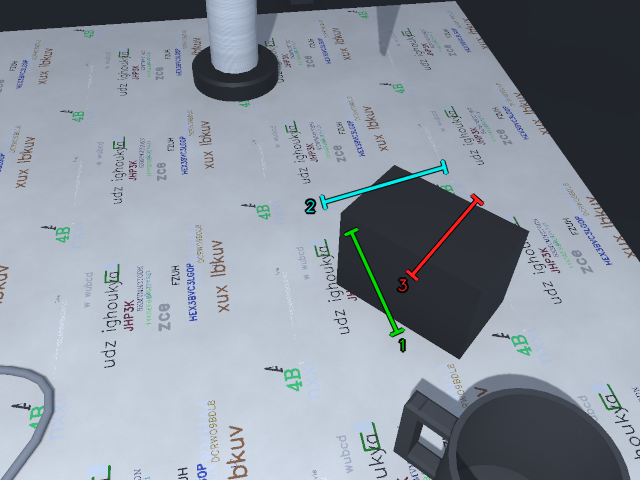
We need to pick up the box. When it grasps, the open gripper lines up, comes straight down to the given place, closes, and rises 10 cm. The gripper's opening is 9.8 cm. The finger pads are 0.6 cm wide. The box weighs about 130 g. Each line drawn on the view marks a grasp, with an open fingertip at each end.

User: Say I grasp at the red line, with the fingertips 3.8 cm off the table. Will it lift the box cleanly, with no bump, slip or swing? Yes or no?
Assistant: No
